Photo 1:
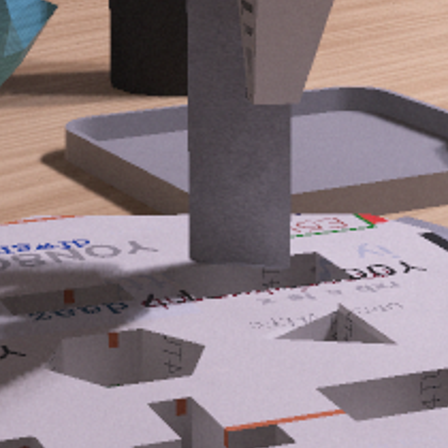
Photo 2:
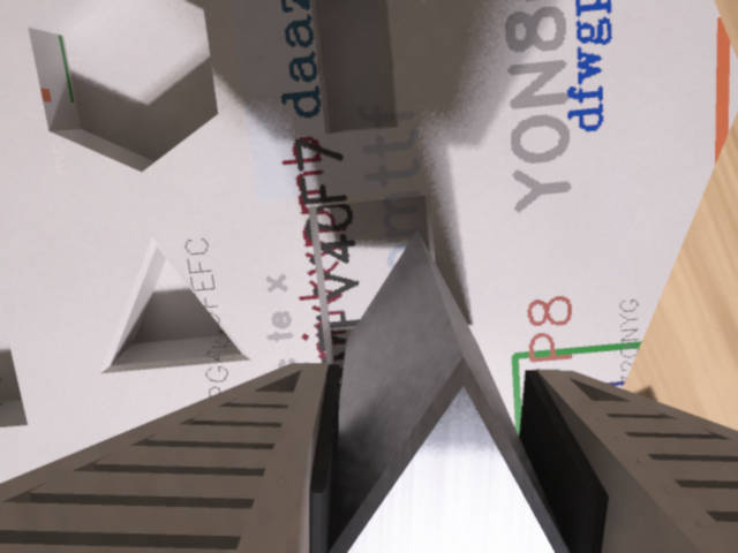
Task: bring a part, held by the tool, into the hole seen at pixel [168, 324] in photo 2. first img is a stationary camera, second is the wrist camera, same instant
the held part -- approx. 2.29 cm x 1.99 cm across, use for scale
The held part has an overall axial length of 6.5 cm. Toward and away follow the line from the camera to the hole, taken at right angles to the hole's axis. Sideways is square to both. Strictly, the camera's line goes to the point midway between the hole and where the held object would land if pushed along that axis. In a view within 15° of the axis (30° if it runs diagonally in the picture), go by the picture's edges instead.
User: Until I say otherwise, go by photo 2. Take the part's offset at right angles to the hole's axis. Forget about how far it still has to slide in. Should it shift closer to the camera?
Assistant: No
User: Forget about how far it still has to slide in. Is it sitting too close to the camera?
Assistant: Yes
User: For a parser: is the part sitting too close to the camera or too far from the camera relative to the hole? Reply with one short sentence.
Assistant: It is too close to the camera.
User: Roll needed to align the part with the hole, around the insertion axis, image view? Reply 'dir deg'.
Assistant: ccw 7
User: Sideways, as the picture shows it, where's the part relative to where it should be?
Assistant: Too far right
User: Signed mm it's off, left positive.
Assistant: -38.5 mm
